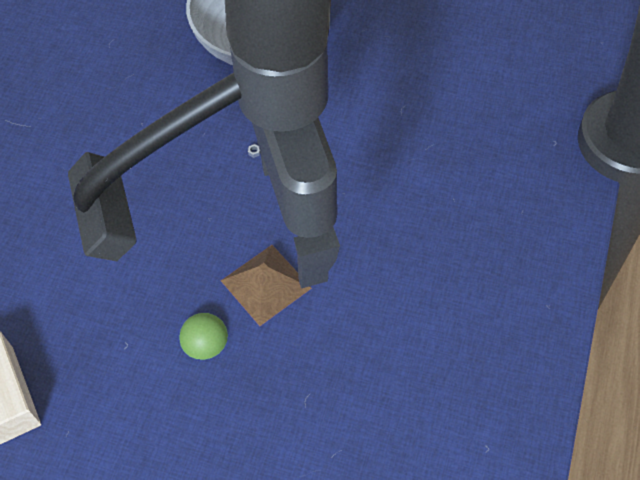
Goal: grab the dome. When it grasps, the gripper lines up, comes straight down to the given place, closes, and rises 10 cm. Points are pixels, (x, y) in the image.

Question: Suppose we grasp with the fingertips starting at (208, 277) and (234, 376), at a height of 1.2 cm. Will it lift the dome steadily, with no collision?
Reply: No.
